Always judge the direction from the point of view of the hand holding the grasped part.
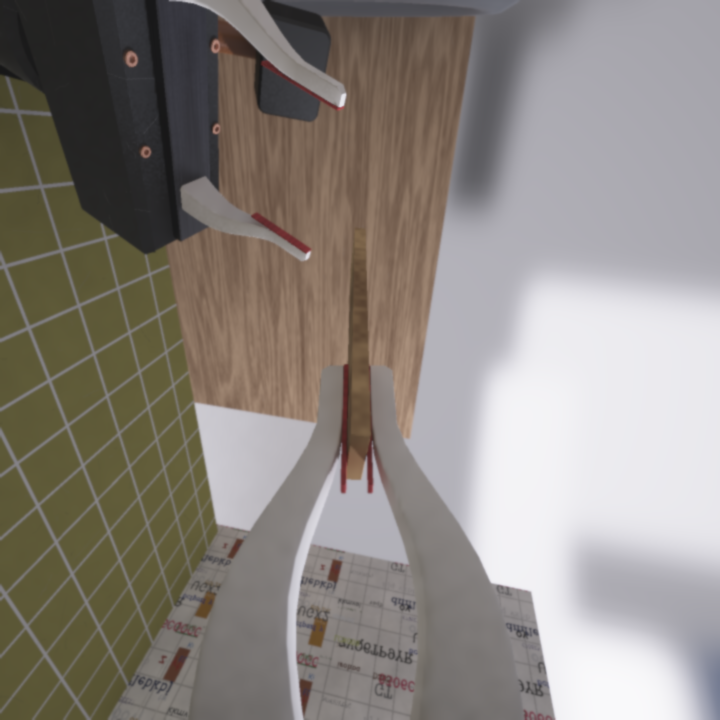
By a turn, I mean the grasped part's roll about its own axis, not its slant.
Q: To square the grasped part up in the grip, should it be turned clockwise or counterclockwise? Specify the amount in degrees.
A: 6 deg counterclockwise
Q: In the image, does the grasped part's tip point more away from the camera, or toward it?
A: away
